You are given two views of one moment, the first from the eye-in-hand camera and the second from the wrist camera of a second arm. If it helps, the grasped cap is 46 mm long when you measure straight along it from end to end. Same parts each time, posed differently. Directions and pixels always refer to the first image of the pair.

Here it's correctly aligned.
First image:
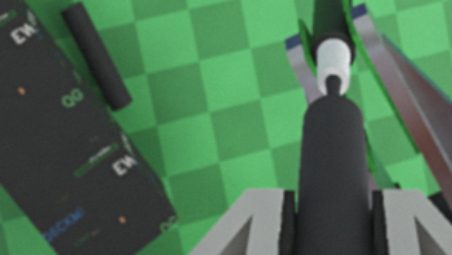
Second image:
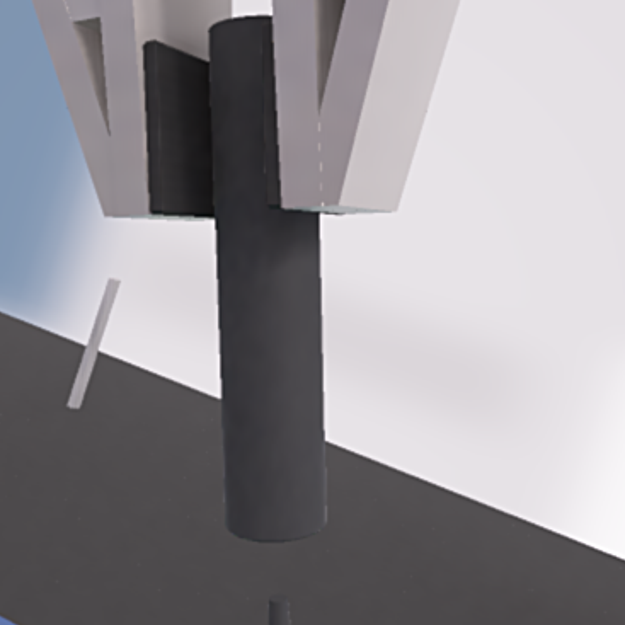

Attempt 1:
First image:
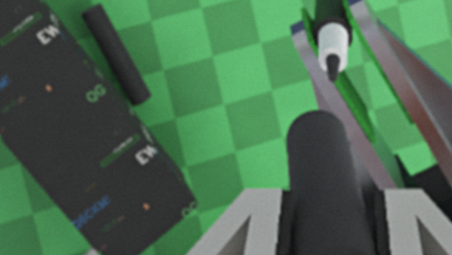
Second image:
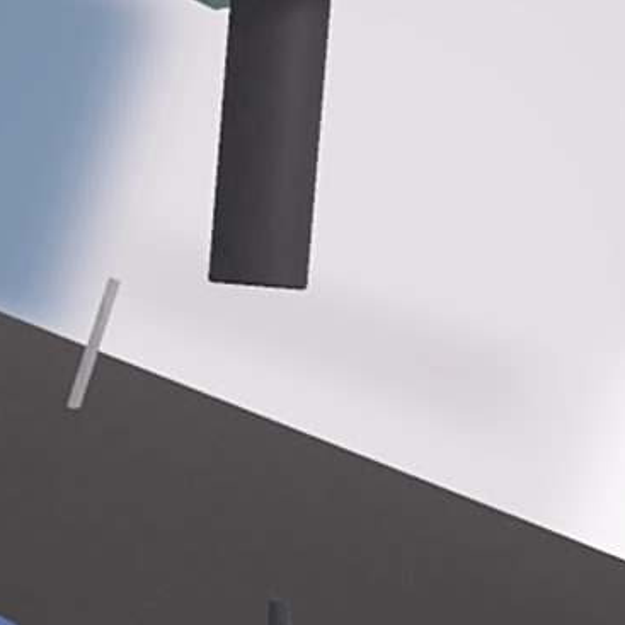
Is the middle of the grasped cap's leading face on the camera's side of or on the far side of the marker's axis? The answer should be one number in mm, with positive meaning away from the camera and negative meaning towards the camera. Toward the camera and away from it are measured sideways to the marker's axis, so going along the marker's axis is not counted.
-2
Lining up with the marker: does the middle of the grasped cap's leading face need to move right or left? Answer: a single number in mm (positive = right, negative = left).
3
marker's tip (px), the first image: (333, 77)
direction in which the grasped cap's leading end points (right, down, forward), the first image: [-0.06, -0.15, 0.99]
